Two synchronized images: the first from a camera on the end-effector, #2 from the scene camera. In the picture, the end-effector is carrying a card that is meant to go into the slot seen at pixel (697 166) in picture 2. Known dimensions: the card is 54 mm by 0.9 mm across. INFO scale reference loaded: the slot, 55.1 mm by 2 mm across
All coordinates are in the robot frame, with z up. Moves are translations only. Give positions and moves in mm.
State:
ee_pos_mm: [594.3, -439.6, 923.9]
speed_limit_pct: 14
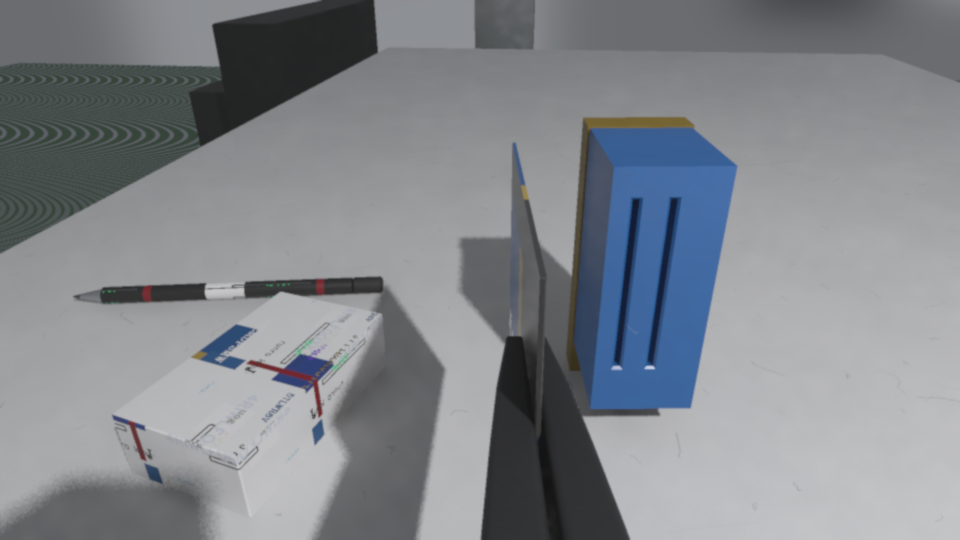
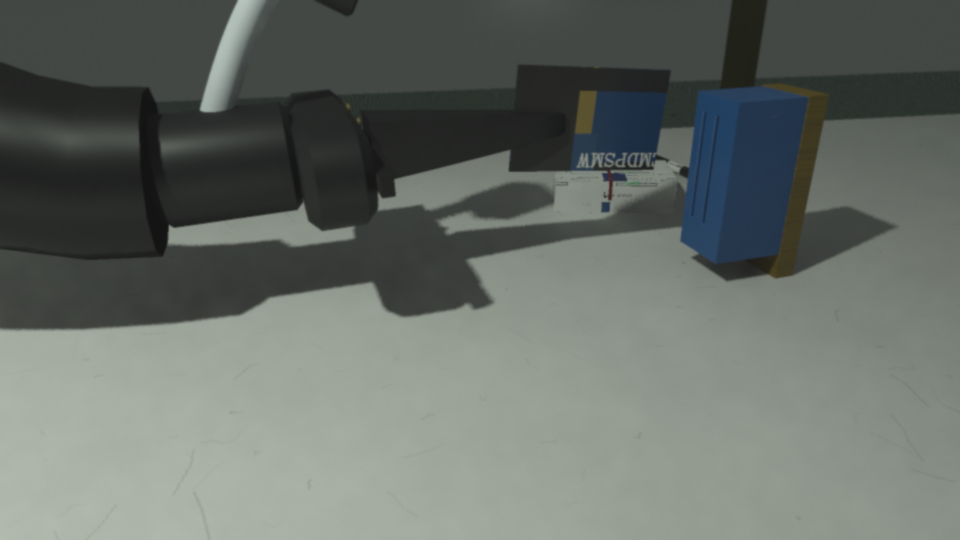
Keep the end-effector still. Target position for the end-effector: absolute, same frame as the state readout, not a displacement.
[594.3, -439.6, 923.9]

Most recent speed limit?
14%
